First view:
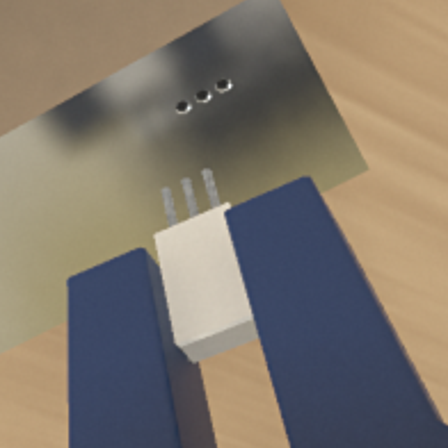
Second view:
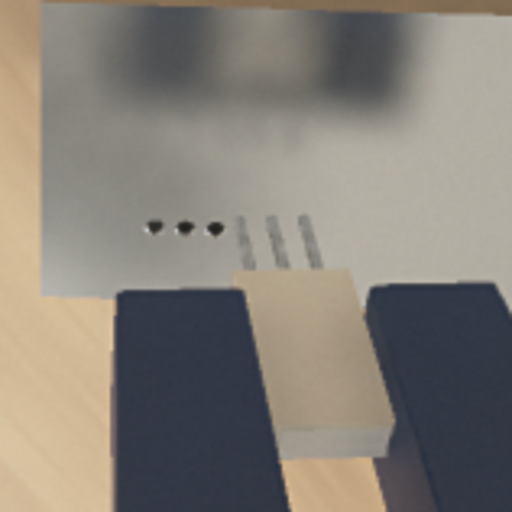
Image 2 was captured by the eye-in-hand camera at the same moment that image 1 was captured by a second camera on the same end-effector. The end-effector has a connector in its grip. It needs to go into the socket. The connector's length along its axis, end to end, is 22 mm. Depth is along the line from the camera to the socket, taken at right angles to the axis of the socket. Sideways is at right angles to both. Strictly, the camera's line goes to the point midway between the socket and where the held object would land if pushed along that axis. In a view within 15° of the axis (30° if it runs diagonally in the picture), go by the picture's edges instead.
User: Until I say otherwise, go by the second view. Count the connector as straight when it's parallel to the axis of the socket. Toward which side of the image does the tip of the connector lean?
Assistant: Left
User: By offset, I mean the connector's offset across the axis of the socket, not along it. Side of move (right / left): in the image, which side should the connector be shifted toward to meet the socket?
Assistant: Left
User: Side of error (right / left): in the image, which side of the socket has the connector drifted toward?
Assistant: Right
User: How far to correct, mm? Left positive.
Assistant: 7.0 mm
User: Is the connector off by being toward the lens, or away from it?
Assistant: Toward the lens, 4.7 mm.
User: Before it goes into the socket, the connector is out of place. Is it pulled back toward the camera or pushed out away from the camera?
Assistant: Pulled back
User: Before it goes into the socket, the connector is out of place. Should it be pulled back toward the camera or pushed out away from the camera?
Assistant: Pushed out
